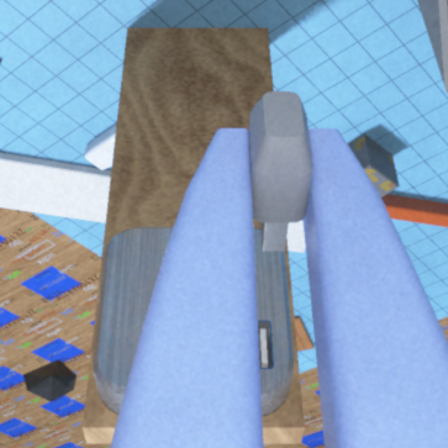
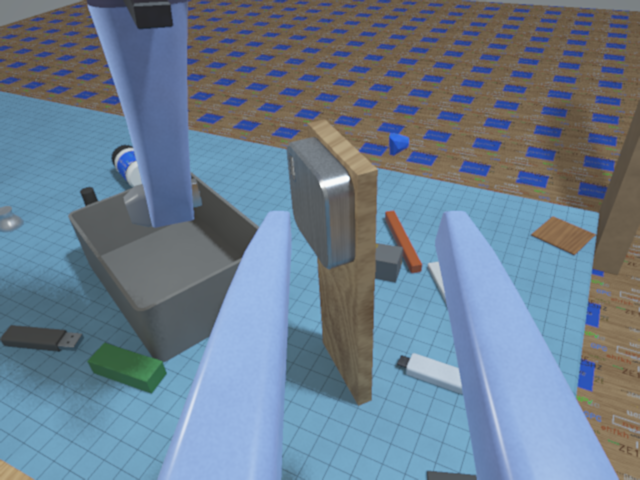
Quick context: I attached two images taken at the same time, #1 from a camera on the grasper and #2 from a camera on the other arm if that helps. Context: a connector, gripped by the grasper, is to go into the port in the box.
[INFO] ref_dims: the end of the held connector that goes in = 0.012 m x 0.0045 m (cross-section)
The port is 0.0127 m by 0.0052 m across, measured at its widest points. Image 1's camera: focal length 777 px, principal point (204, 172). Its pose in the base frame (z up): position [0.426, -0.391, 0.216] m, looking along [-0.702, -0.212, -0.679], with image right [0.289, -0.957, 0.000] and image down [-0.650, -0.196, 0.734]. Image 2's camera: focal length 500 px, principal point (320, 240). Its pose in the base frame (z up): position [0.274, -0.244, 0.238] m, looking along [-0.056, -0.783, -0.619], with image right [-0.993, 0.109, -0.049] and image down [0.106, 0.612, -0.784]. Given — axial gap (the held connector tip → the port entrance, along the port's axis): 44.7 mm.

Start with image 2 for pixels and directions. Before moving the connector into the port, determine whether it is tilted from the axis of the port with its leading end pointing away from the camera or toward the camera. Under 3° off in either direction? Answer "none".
none

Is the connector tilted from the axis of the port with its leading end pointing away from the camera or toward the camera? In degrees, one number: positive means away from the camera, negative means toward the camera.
-0.1
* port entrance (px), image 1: (260, 344)
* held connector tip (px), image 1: (271, 228)
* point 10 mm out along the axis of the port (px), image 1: (262, 322)
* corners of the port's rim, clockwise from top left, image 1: (248, 321), (269, 321), (272, 367), (250, 367)
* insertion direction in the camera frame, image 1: [0.00, 0.68, 0.73]
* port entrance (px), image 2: (292, 167)
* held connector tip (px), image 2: (198, 191)
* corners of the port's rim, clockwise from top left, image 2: (289, 153), (293, 158), (295, 181), (291, 176)
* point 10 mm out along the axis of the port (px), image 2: (272, 172)
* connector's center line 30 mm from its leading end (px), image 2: (130, 209)
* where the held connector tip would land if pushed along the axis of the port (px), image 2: (292, 167)
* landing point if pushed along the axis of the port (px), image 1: (260, 343)
